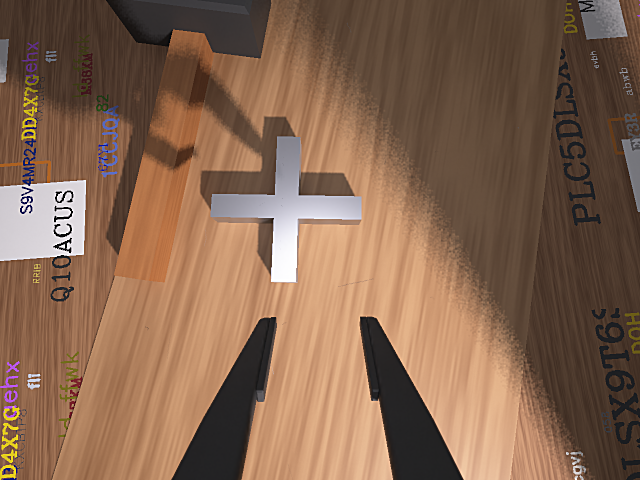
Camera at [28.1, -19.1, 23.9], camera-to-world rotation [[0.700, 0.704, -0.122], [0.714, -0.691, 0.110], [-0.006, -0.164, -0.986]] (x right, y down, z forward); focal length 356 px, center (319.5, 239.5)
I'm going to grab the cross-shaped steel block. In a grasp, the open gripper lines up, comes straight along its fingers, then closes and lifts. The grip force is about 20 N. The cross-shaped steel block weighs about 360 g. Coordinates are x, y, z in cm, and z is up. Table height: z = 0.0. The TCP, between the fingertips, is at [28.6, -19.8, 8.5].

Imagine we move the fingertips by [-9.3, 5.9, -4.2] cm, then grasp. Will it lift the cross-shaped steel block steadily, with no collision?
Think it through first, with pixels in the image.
Open fingertips: [250, 129] and [309, 128]
Their height above the table: 4.4 cm
Way in: clear.
Between the pads: nothing. They close 4.4 cm to the side of it.
Answer: No.
